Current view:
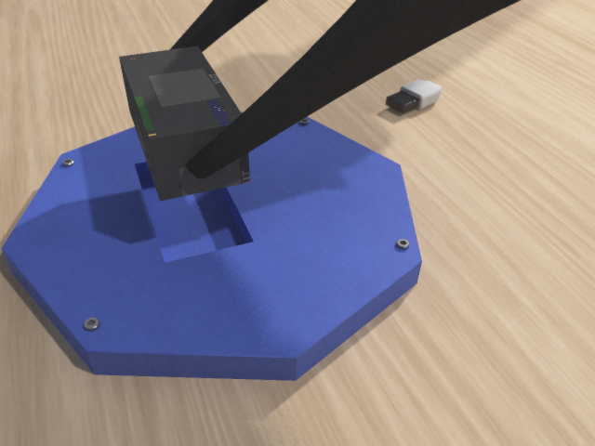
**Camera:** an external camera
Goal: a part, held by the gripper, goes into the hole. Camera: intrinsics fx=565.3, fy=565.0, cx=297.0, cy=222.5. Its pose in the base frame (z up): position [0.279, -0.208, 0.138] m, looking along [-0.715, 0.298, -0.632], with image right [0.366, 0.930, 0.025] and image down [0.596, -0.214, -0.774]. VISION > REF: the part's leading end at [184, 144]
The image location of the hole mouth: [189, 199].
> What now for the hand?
It's lined up and straight, so guide it straight in.
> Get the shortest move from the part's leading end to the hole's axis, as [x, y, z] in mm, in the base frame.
[0.0, -0.7, 0.0]
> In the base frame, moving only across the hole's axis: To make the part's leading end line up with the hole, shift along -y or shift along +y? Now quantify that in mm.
0.7 mm -y
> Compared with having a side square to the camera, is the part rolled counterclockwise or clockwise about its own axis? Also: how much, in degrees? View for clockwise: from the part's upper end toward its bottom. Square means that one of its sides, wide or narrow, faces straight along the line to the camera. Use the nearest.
9° counterclockwise
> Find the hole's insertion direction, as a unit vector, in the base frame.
[0.00, 0.00, -1.00]
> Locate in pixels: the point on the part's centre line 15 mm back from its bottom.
[179, 104]
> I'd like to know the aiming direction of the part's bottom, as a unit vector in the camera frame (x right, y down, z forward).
[-0.01, 0.77, 0.63]
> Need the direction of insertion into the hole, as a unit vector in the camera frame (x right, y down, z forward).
[-0.02, 0.77, 0.63]
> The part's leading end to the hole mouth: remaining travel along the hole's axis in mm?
23.8 mm
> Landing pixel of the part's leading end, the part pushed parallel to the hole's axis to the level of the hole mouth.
[191, 199]
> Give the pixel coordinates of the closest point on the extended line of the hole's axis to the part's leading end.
[182, 144]
